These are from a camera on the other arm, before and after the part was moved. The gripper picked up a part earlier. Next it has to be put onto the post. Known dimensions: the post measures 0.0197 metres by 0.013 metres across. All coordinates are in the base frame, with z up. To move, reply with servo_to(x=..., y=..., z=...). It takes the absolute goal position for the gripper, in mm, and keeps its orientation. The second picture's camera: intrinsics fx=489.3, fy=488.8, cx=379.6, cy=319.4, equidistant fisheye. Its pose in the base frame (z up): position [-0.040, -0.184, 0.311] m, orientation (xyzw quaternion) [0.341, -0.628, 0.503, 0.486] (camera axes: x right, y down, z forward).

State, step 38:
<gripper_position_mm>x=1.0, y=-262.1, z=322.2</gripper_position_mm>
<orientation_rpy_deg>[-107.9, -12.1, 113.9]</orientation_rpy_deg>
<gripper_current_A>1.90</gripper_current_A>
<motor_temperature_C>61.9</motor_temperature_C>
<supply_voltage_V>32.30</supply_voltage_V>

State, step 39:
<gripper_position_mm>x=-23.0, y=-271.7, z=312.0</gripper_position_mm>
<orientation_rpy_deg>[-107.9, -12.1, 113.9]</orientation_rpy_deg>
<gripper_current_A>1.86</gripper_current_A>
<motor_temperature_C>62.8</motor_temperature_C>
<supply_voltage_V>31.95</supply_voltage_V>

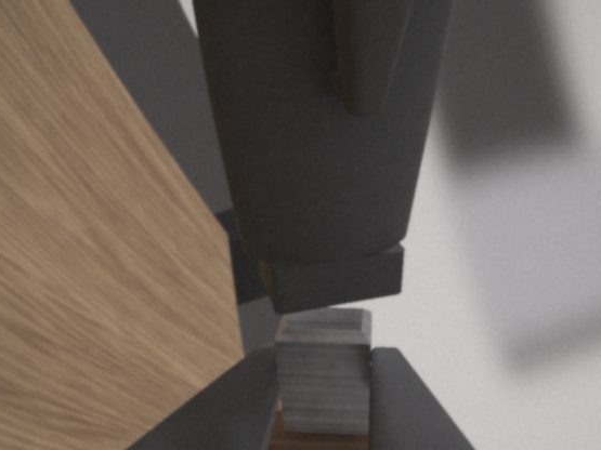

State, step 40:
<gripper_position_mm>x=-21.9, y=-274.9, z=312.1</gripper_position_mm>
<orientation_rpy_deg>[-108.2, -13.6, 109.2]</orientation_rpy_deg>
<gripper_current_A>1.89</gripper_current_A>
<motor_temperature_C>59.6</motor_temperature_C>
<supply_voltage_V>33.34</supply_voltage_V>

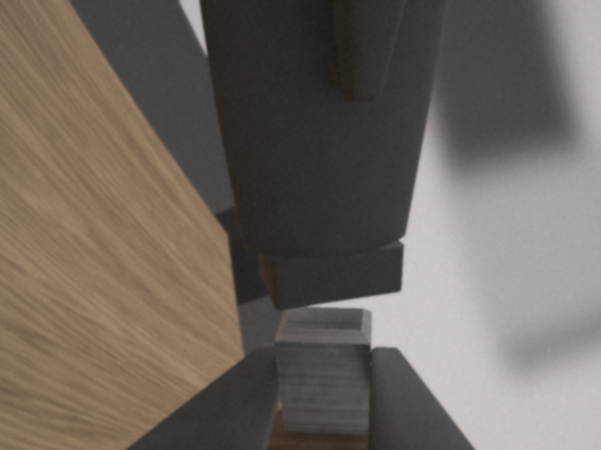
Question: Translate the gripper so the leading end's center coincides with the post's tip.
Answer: servo_to(x=-28.7, y=-272.9, z=309.3)
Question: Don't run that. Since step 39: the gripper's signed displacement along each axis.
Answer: x=1.1, y=-3.2, z=0.1
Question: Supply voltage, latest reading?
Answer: 33.34 V
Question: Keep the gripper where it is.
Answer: servo_to(x=-21.9, y=-274.9, z=312.1)
